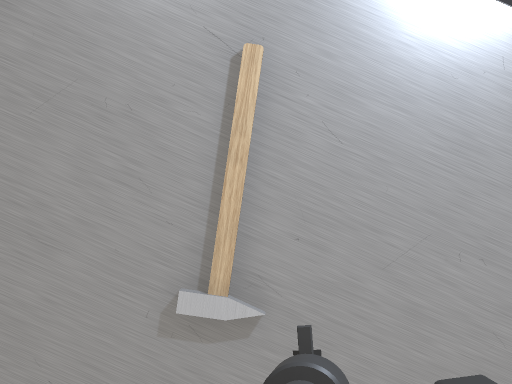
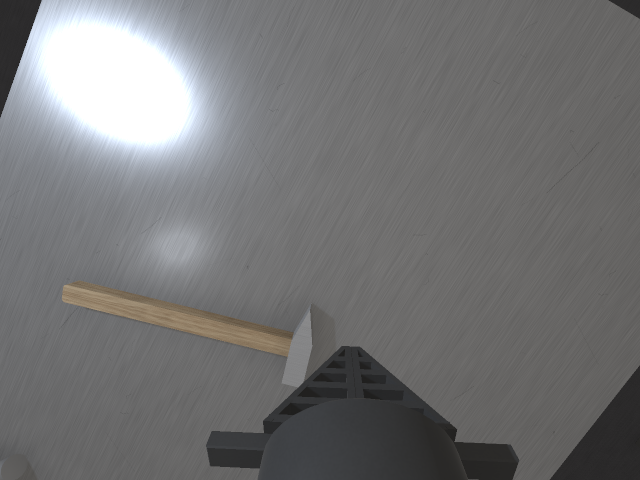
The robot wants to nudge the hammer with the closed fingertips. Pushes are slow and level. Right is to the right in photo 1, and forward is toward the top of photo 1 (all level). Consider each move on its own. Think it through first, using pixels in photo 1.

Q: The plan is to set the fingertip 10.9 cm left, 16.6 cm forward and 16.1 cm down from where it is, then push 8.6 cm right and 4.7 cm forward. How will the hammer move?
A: Center of mass: [217, 283]
Path: [197, 176] to [283, 129]
Looking along the push, its line passes 10.4 cm left of the center of mass.
Pushing on the left turns it clockwise.
Answer: It slides, and turns clockwise by about 20° (seen from above).

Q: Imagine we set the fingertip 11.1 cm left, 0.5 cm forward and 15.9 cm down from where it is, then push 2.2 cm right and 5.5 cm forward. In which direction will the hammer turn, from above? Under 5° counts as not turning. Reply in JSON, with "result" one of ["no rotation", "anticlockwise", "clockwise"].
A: Center of mass: [217, 283]
Path: [195, 338] to [217, 283]
Looking along the push, its line passes 0.1 cm right of the center of mass.
That leaves almost no lever to turn it.
Answer: {"result": "no rotation"}

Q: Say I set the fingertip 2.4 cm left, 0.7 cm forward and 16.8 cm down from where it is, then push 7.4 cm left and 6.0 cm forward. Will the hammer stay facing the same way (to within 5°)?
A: Center of mass: [217, 283]
Path: [282, 334] to [208, 274]
Looking along the push, its line passes 0.2 cm right of the center of mass.
The fingertip meets that side 43° from head-on, so it slides along it, and the force ends up right of the center of mass.
That turns it counterclockwise.
Answer: No

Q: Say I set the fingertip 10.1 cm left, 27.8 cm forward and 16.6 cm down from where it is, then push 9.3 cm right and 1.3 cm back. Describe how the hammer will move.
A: Center of mass: [217, 283]
Path: [205, 65] to [297, 78]
Looking along the push, its line passes 21.6 cm left of the center of mass.
Pushing on the left turns it clockwise.
Answer: It slides, and turns clockwise by about 15° (seen from above).

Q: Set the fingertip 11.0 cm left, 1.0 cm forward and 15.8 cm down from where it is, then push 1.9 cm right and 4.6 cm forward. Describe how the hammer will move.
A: Center of mass: [217, 283]
Path: [195, 333] to [215, 287]
The line of the push goes through the center of mass.
That leaves almost no lever to turn it.
Answer: It slides along with almost no turn.

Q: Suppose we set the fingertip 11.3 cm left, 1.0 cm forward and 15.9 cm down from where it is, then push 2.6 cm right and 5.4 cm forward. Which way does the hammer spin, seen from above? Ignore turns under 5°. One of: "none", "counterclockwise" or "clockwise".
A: Center of mass: [217, 283]
Path: [192, 333] to [219, 278]
The line of the push goes through the center of mass.
That leaves almost no lever to turn it.
Answer: none
